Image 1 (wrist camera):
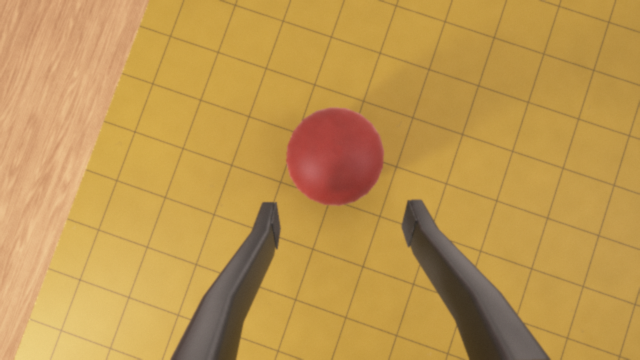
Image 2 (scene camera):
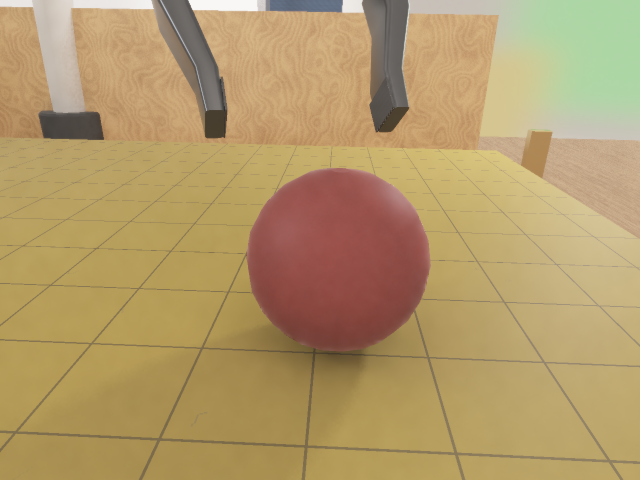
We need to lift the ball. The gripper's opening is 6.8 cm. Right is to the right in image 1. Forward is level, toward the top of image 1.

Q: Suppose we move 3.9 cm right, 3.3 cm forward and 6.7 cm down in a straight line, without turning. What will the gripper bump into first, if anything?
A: The ball
